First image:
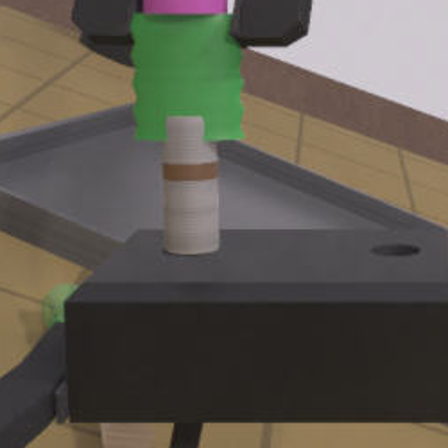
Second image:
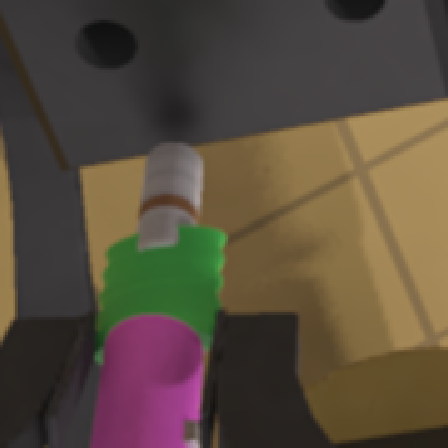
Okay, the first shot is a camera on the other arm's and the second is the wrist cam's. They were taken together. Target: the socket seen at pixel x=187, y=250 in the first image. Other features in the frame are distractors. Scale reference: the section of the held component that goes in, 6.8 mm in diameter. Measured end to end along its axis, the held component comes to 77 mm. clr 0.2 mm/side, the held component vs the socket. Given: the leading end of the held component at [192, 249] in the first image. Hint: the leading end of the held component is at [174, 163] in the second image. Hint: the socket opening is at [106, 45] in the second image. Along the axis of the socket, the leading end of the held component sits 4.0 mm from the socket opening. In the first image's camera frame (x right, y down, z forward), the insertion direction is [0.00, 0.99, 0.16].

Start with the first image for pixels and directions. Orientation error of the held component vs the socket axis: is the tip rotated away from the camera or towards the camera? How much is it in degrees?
2° towards
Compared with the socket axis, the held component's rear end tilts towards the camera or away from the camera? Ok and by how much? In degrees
2° away
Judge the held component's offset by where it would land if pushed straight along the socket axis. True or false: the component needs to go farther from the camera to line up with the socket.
True
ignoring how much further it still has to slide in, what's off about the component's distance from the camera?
it's too close
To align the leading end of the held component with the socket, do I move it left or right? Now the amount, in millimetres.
1 mm left
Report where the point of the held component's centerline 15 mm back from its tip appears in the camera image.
[189, 131]
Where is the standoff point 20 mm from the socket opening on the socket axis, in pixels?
[183, 109]
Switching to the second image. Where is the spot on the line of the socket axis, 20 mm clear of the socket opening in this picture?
[89, 162]
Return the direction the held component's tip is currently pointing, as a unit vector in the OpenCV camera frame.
[-0.01, -0.60, 0.80]
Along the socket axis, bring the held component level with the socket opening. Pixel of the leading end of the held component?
[176, 141]
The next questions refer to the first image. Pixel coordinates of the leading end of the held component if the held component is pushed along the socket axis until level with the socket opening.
[193, 279]
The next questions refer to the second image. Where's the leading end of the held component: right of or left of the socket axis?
right
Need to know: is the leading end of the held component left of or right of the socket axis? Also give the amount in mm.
9 mm right
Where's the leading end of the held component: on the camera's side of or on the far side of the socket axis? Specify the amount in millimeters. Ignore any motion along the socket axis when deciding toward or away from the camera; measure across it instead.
13 mm to the far side
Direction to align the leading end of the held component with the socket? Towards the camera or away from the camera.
towards
